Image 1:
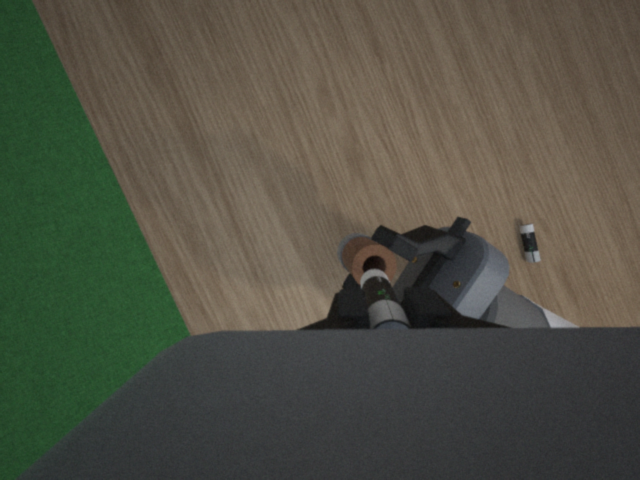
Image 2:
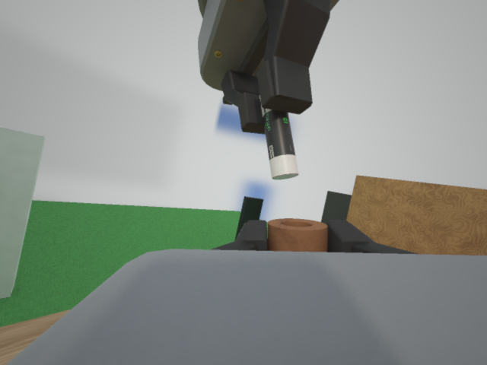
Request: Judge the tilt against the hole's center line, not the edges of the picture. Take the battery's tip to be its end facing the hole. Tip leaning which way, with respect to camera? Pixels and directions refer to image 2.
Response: Toward the camera.

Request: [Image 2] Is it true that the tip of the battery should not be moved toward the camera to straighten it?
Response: Yes

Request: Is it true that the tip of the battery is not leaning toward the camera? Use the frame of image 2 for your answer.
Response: No

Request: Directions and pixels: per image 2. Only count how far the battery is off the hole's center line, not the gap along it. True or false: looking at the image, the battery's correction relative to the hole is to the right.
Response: True

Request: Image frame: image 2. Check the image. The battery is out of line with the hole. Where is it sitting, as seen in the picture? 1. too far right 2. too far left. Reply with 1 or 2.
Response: 2

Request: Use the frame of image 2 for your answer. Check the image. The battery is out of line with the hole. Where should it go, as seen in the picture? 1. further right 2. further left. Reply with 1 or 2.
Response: 1

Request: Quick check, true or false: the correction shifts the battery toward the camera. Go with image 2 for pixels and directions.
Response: True

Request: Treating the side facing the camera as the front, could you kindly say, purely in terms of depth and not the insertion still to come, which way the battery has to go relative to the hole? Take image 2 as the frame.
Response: Toward the front

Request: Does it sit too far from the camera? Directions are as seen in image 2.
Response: Yes.

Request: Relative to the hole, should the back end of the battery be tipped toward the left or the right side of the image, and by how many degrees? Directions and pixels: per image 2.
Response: Toward the right side, 9 degrees
